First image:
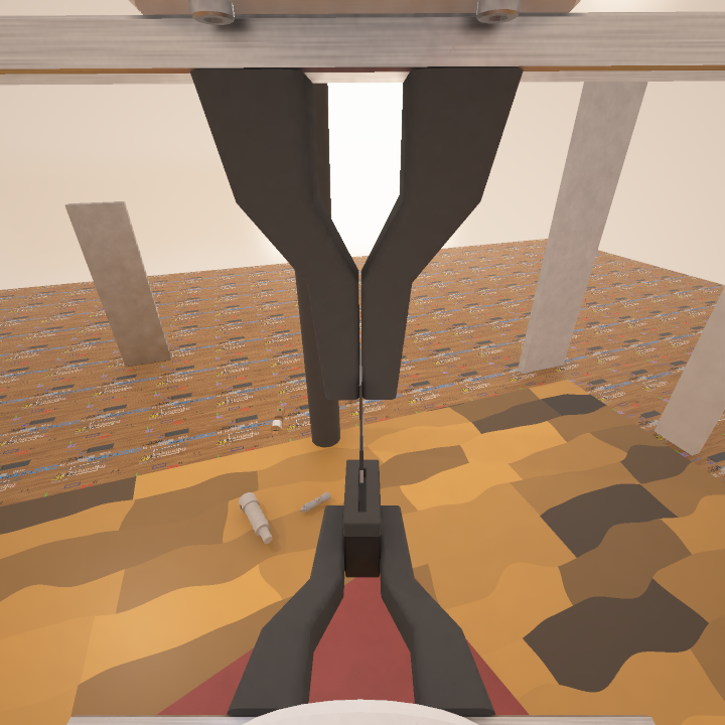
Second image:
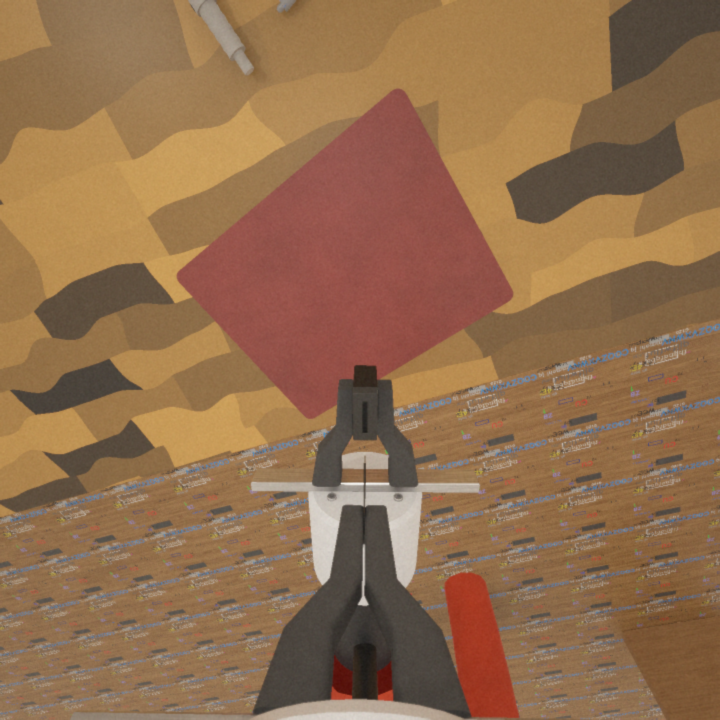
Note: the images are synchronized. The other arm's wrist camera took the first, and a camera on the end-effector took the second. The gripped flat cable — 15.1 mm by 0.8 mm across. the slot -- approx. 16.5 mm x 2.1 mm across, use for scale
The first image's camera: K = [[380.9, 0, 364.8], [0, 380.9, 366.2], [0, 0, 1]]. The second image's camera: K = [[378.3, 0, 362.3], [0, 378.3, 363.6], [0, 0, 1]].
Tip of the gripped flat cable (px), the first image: (361, 459)
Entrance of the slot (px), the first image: (362, 488)
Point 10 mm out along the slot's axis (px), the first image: (362, 464)
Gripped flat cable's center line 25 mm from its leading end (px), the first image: (360, 374)
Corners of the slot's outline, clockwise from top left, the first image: (359, 468), (366, 468), (366, 511), (358, 511)
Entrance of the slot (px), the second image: (365, 418)
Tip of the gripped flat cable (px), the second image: (364, 470)
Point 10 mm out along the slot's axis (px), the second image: (365, 432)
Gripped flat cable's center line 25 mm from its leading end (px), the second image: (364, 523)
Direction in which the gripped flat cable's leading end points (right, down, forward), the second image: [0.01, -0.46, 0.89]
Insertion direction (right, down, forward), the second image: [0.01, -0.46, 0.89]
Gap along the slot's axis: 21 mm
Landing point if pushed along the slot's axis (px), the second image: (365, 436)
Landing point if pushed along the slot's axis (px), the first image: (362, 515)
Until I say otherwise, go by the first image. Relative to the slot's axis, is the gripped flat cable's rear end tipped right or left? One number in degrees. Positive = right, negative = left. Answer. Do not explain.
0
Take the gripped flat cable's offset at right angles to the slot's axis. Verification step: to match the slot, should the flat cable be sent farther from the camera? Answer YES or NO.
YES
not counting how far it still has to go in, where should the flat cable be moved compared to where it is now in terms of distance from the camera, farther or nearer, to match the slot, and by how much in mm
farther, 10 mm
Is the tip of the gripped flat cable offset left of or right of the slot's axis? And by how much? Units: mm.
0 mm
